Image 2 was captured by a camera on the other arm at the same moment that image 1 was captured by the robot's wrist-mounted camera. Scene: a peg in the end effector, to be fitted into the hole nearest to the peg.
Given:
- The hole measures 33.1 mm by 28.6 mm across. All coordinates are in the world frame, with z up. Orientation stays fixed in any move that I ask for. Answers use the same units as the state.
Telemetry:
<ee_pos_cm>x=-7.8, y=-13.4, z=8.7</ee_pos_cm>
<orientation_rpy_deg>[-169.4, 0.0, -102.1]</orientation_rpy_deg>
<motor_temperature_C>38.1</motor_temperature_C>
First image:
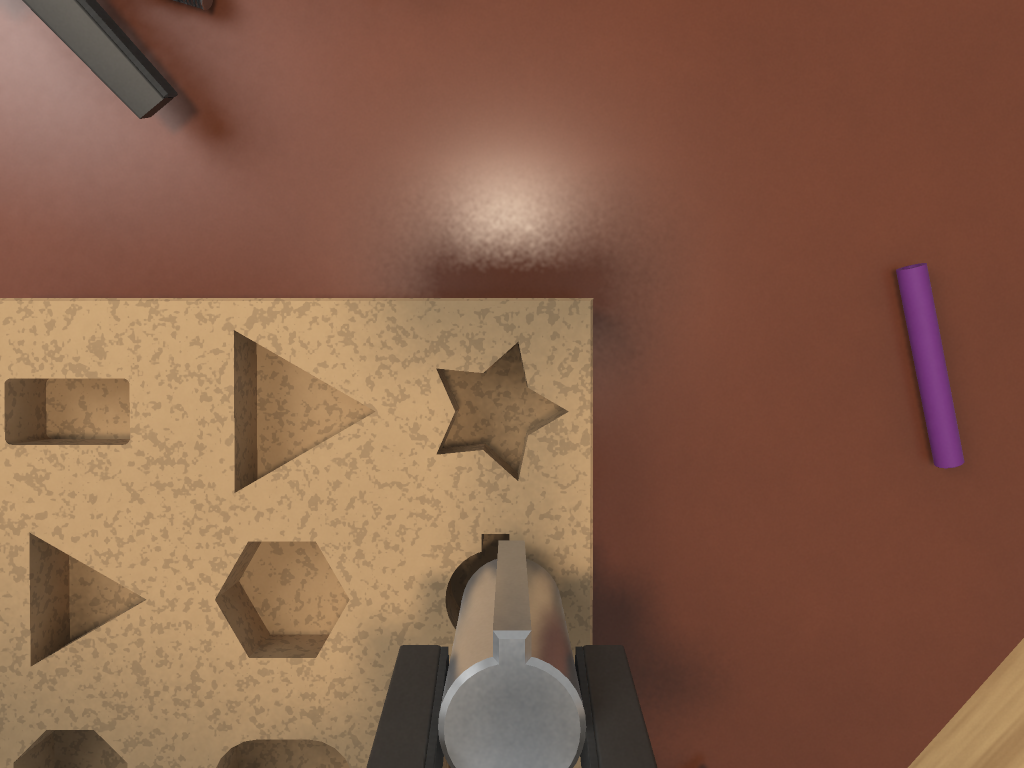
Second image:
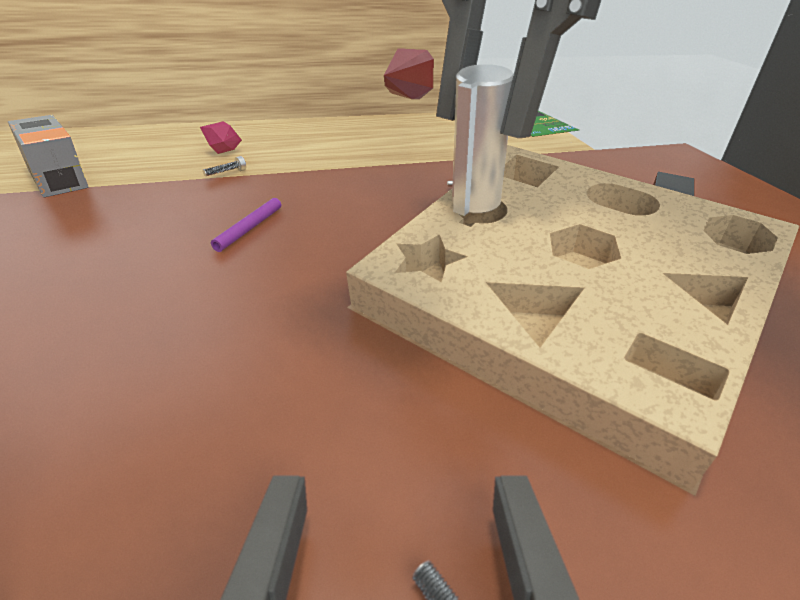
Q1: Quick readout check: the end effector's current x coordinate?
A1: -7.8 cm
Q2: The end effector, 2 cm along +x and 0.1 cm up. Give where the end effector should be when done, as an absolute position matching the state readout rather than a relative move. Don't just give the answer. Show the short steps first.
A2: Now at x=-7.8, y=-13.4, z=8.7
Move by x=2.0, y=0.0, z=0.1
x: -7.8 + 2.0 = -5.8
y: -13.4 + 0.0 = -13.4
z: 8.7 + 0.1 = 8.8
=> x=-5.8, y=-13.4, z=8.8
